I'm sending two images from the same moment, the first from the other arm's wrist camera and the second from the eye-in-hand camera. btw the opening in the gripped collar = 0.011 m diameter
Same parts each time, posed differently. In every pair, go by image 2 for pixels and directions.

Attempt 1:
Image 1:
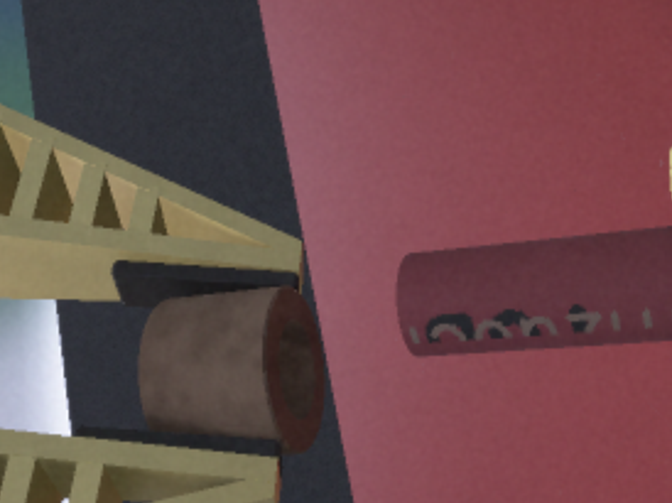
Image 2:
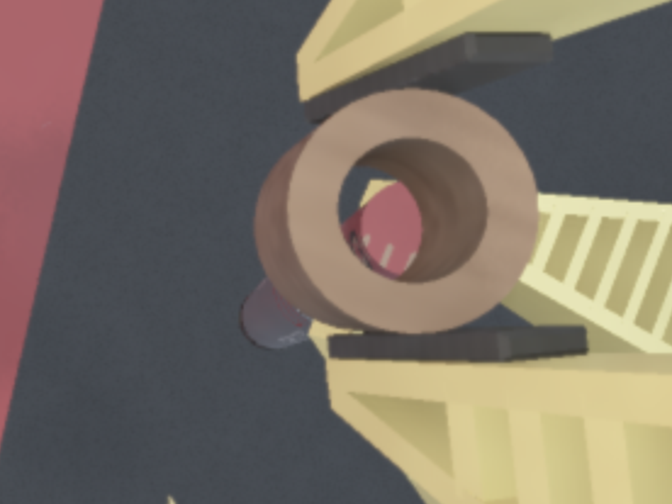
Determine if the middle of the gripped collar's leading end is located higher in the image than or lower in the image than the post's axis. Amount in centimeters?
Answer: lower, 0.2 cm
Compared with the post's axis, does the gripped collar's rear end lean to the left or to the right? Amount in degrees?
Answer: right, 5°
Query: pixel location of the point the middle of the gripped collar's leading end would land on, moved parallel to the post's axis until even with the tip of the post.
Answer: [329, 251]

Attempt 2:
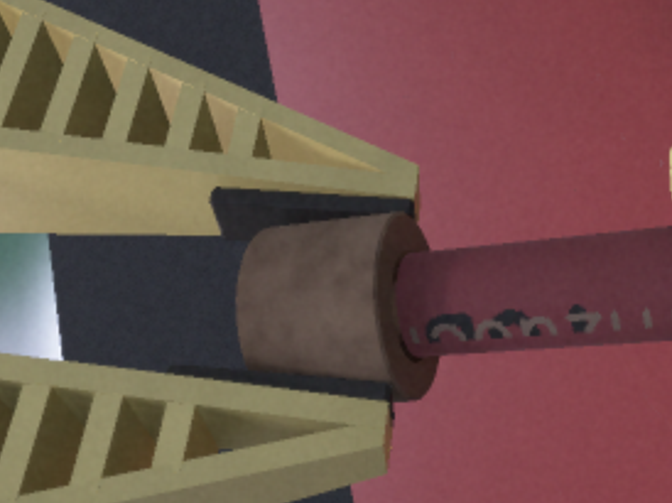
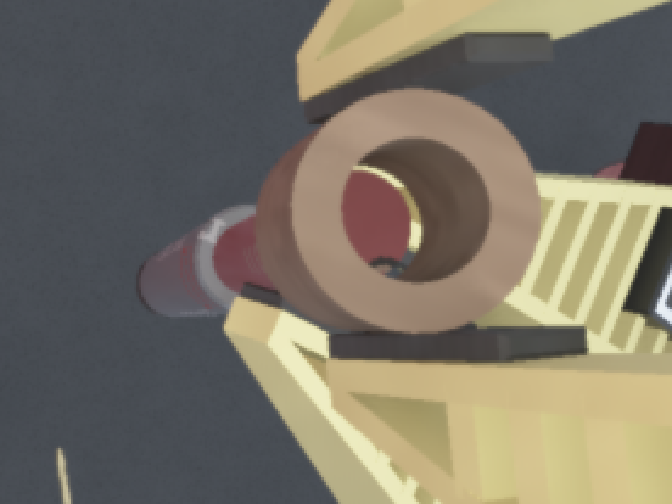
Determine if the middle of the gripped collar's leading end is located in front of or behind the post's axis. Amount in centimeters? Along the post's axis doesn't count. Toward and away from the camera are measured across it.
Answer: 0.0 cm
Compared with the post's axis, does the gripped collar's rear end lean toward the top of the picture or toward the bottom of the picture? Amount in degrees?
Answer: 0°
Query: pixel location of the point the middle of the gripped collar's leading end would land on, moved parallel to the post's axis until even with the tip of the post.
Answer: [357, 227]

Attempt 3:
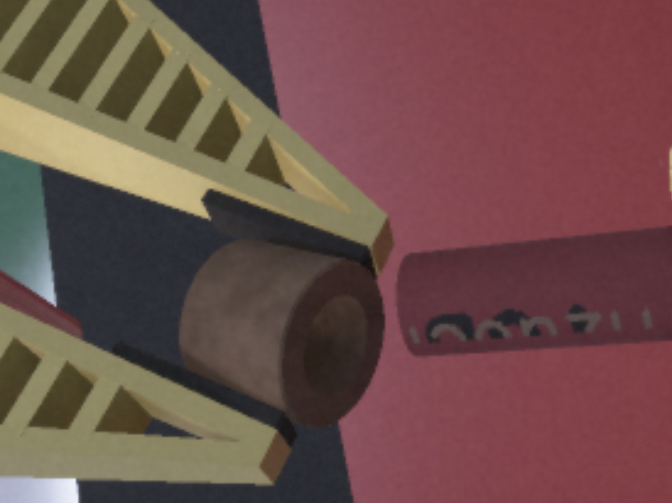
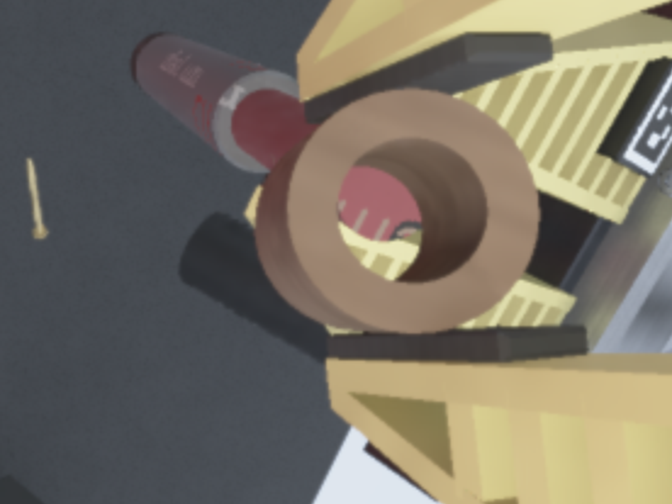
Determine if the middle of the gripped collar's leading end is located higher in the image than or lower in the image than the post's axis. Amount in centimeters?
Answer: lower, 0.1 cm
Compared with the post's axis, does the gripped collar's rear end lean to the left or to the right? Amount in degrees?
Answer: left, 4°
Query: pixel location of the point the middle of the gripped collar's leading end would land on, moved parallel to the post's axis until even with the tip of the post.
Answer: [319, 199]

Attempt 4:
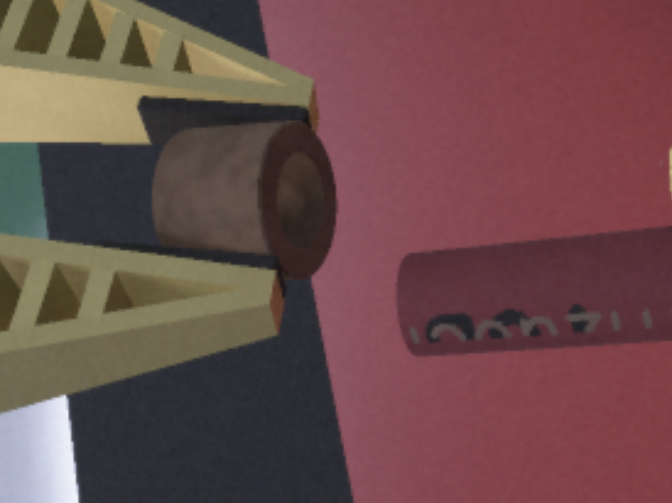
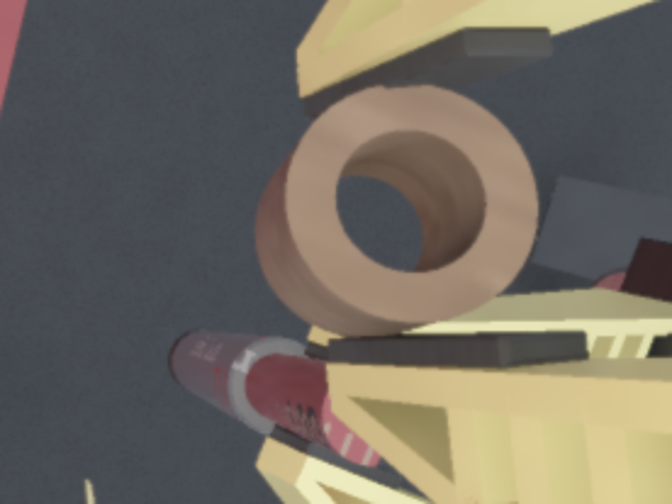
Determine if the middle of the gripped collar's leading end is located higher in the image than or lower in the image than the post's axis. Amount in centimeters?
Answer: higher, 1.8 cm
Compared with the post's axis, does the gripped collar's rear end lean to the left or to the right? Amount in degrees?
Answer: left, 1°
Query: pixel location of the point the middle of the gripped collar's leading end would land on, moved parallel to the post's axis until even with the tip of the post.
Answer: [312, 249]
